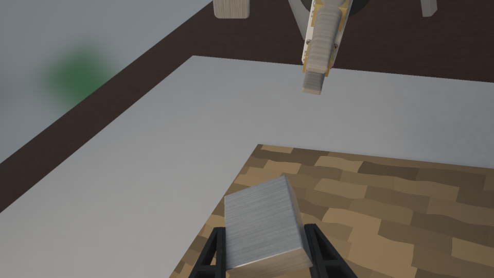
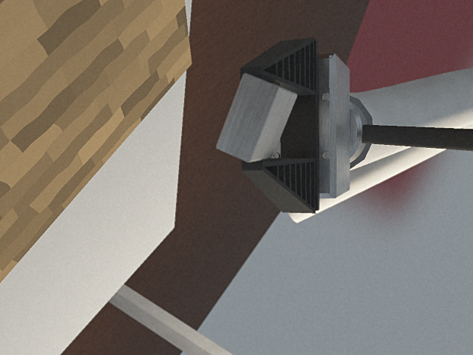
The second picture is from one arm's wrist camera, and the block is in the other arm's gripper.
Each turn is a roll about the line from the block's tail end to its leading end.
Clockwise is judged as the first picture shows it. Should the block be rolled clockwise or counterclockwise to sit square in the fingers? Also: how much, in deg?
24° clockwise
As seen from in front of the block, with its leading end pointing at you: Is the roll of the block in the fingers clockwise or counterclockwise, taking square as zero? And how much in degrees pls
24° clockwise
